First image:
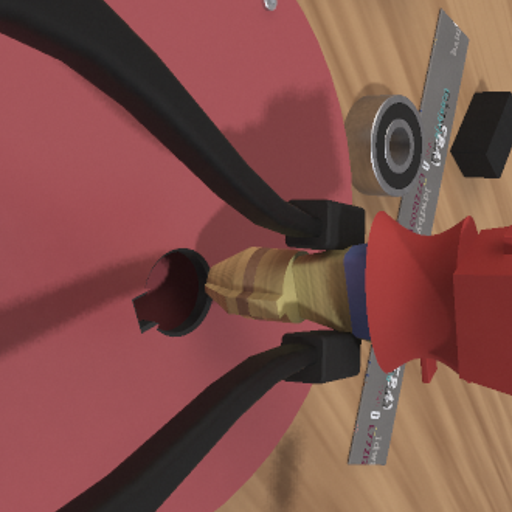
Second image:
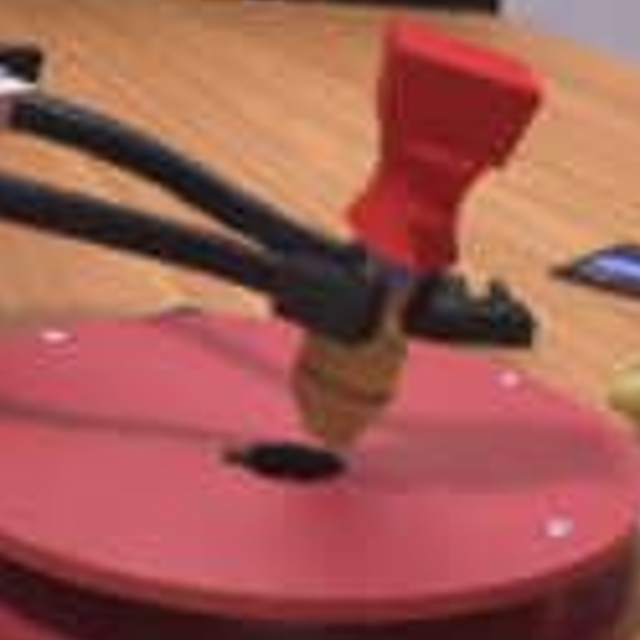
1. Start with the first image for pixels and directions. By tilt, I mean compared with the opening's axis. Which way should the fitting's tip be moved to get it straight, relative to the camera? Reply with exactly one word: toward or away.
away

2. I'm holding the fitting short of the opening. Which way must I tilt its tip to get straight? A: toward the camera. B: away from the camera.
B

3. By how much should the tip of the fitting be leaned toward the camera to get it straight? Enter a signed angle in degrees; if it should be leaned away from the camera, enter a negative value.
-12°

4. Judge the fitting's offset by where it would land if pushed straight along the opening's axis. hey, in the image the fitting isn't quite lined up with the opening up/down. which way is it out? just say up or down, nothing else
up

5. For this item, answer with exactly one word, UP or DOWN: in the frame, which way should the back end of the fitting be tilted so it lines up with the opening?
DOWN

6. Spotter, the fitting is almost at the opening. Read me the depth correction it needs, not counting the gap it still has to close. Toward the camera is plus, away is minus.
+5.0 mm

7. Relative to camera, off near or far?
Far
